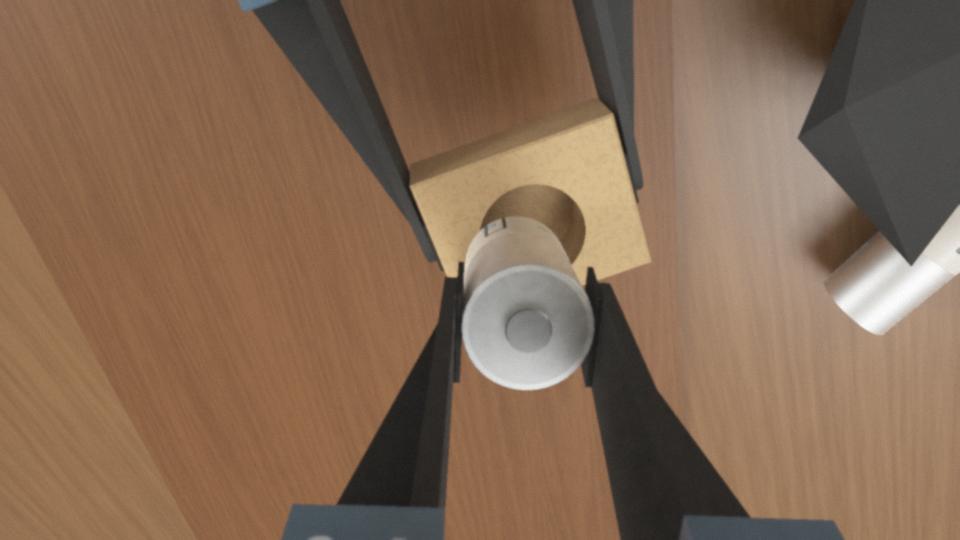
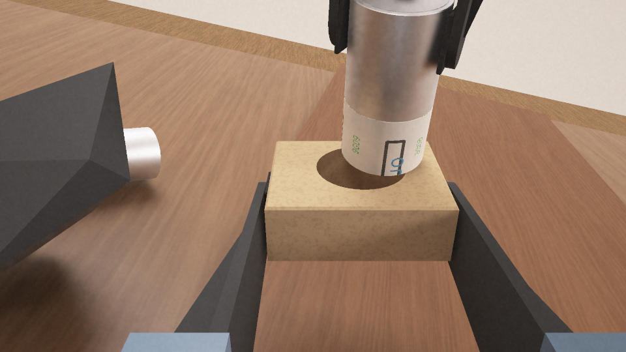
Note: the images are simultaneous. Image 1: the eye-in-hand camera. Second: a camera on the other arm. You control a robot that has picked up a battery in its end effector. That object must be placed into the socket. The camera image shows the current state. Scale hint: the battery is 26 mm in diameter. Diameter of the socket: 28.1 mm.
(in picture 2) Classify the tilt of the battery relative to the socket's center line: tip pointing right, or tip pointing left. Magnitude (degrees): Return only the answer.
2.3° left
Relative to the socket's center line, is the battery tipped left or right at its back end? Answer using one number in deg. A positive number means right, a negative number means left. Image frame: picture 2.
2.3
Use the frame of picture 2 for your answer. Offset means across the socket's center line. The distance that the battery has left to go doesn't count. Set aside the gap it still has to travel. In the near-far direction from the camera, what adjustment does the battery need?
Move it nearer the camera.
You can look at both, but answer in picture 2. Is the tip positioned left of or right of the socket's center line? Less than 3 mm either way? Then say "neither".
Right
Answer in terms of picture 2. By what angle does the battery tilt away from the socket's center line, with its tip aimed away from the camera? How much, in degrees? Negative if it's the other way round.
11.7
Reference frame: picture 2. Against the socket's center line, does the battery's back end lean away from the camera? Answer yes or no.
No
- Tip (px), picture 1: [515, 265]
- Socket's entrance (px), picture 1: [532, 235]
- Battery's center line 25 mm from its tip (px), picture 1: [520, 292]
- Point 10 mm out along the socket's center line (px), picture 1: [539, 251]
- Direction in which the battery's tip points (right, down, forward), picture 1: [-0.02, -0.26, 0.97]
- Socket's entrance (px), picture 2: [361, 166]
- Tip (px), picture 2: [381, 150]
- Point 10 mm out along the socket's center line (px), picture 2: [362, 137]
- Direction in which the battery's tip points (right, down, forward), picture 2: [-0.02, 0.75, 0.66]
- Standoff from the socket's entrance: 3.4 mm
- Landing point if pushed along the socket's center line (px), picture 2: [381, 159]
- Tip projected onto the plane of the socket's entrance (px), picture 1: [513, 259]
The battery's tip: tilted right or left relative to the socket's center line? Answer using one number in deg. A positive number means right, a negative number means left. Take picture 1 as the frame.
0.9
